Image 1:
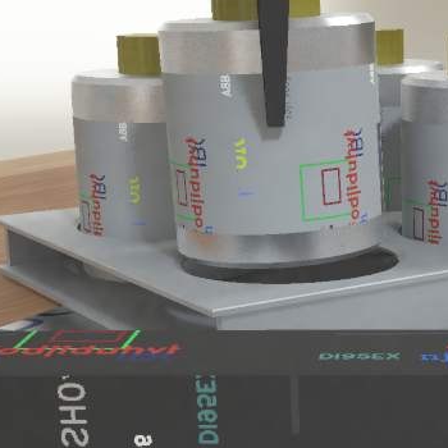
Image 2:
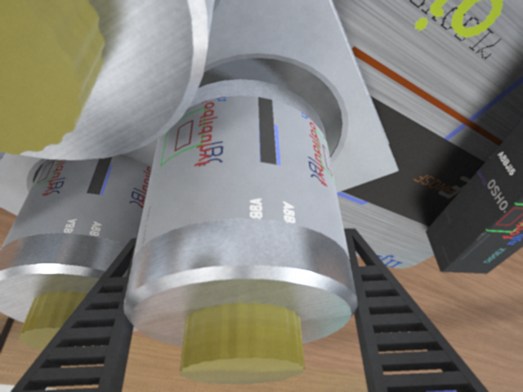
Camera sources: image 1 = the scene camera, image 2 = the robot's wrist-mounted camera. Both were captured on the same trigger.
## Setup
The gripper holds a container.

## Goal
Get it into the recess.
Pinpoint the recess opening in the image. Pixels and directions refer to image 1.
(290, 257)
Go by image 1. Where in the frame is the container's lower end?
(283, 246)
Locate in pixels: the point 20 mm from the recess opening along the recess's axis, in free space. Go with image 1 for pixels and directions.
(288, 189)
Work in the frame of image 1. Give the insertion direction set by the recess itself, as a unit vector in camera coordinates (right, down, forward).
[0.00, 0.97, 0.24]
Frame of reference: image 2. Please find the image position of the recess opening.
(258, 137)
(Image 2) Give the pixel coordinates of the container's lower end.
(243, 146)
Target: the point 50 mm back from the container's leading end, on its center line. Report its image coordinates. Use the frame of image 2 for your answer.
(243, 268)
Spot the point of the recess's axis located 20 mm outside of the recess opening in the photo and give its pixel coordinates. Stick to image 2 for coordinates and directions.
(258, 177)
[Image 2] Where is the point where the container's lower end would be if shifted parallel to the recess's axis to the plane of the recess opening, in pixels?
(243, 142)
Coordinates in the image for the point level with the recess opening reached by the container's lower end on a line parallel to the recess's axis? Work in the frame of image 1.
(283, 253)
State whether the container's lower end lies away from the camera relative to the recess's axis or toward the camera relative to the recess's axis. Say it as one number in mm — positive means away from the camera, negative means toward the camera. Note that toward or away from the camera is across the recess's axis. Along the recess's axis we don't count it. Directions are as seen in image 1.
5.4
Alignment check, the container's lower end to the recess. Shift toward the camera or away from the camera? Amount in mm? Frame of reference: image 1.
toward, 5.4 mm
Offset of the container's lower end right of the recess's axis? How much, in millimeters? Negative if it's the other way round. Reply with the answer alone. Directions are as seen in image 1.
-2.1
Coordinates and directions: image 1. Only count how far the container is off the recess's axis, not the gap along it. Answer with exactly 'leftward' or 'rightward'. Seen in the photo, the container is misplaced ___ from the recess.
leftward
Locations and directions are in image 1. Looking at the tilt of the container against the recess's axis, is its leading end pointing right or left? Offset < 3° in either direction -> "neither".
neither
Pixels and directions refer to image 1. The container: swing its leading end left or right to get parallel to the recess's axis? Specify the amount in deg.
left, 2°
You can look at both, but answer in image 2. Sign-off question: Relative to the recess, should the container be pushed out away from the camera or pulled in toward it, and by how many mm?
In toward the camera, 2.2 mm
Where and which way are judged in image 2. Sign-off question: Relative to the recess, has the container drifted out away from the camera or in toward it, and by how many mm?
Out away from the camera, 2.2 mm
